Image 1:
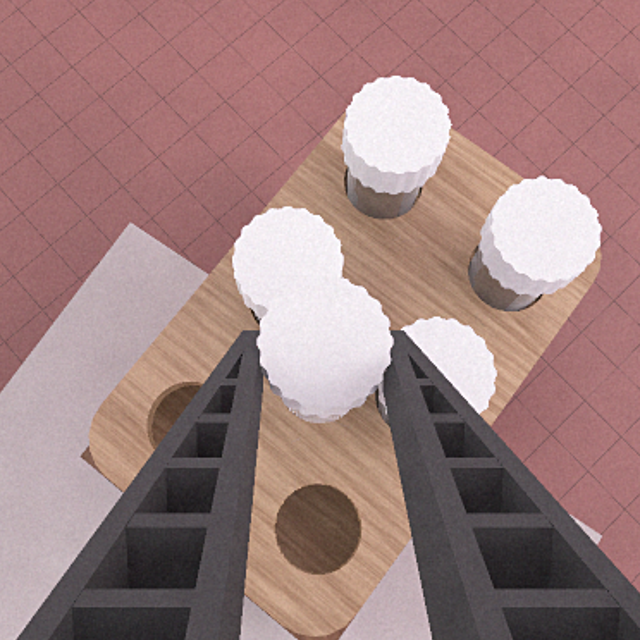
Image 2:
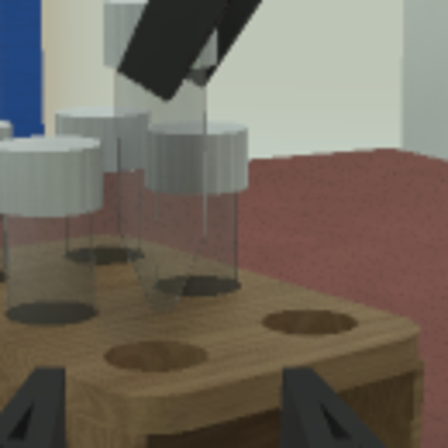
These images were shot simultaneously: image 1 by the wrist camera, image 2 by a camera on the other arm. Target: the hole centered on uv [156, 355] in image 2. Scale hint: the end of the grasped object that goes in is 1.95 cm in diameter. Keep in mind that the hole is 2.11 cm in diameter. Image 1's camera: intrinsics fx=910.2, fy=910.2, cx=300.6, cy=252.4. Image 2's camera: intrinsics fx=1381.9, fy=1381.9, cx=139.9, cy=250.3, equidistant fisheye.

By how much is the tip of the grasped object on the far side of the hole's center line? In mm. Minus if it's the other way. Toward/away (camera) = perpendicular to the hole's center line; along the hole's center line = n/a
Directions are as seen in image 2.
33

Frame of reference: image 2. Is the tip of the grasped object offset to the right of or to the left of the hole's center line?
right

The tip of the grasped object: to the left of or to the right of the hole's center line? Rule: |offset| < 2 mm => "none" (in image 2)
none
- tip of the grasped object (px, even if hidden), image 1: [318, 390]
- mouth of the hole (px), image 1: [189, 423]
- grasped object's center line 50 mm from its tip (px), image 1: [322, 358]
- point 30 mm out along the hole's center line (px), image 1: [172, 411]
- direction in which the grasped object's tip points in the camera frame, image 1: [0.00, 0.27, 0.96]
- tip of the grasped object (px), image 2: [162, 309]
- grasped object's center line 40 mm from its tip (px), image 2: [161, 131]
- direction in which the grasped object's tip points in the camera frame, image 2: [0.01, 0.98, 0.22]
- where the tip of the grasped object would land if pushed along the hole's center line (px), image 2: [162, 311]
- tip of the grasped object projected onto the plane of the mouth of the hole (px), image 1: [318, 390]
